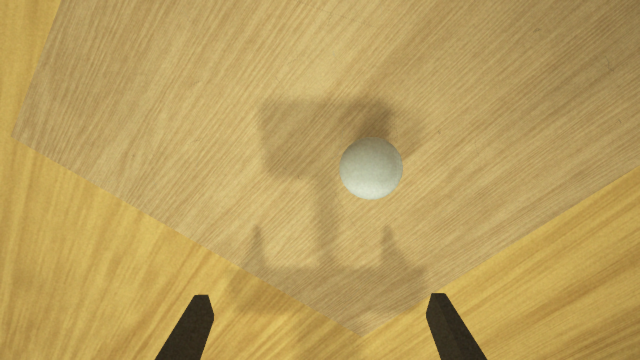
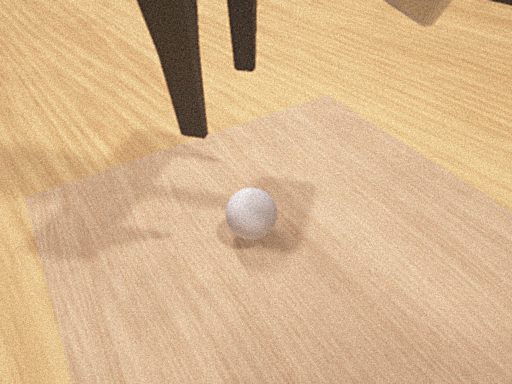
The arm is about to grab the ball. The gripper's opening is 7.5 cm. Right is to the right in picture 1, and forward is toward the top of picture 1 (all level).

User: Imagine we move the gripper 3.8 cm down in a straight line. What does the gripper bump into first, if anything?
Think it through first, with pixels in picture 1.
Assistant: Path of the gripper's tip: [320, 304] to [319, 232]
Height above the table: 7.6 cm to 3.8 cm
Nothing is in the way.
Answer: Nothing
